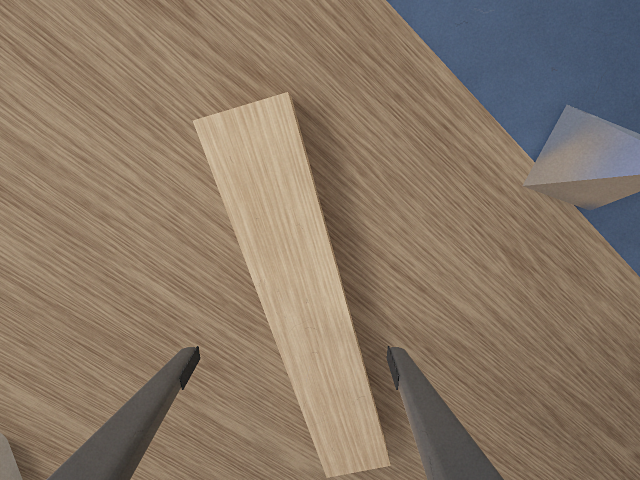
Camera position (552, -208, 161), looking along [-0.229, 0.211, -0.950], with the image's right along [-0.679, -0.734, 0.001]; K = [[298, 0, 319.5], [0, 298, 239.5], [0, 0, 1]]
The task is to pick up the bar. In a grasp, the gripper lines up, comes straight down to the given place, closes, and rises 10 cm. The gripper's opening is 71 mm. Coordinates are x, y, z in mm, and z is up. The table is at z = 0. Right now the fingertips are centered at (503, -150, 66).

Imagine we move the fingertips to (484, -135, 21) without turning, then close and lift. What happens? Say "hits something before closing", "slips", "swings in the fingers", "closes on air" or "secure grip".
closes on air

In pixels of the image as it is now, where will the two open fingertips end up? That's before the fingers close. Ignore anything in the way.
(240, 333) and (370, 333)

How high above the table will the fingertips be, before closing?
21 mm

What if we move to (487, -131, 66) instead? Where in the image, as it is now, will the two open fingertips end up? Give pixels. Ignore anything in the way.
(199, 401) and (375, 401)

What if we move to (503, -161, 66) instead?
(219, 334) and (411, 334)

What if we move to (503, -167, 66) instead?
(231, 323) and (423, 324)

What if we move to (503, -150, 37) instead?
(223, 310) and (373, 310)
